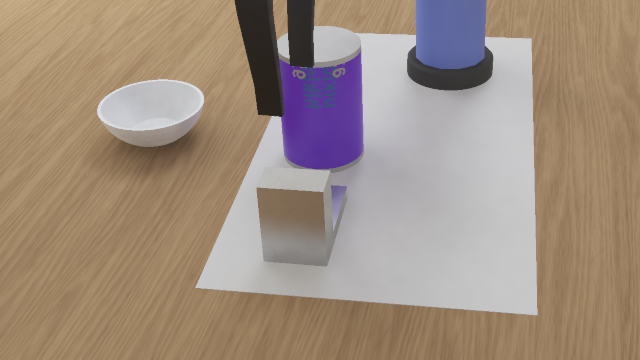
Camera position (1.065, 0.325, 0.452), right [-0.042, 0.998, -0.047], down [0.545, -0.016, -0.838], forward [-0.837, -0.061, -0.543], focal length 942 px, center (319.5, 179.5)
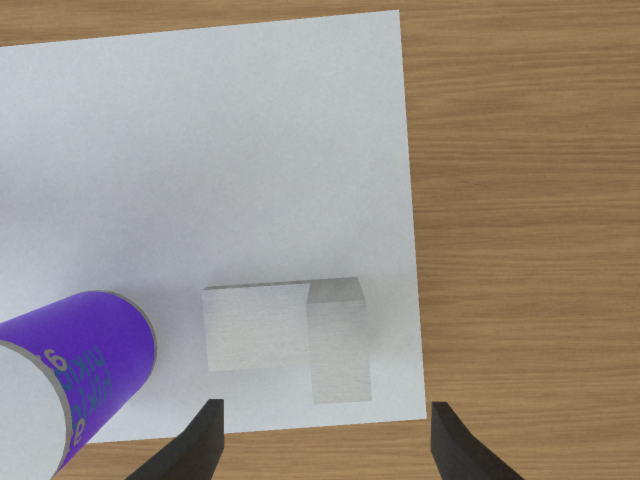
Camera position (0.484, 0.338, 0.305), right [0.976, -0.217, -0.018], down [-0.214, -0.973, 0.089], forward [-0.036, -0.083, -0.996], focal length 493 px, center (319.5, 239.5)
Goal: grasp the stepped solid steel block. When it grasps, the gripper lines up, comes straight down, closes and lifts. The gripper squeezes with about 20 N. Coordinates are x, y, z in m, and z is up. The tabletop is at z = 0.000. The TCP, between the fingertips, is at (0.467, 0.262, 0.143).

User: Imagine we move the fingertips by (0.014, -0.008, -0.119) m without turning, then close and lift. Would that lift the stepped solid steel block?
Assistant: Yes.

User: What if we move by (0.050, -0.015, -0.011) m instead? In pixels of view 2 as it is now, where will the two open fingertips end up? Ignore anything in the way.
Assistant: (373, 420) and (569, 423)

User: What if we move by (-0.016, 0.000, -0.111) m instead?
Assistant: (237, 339) and (362, 340)

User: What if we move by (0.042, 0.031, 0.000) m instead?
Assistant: (323, 311) and (536, 313)

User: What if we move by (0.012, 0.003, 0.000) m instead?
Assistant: (255, 409) and (463, 412)

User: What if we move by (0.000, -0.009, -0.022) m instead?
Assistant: (241, 419) and (423, 421)

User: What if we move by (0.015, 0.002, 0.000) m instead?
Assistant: (265, 408) and (473, 411)
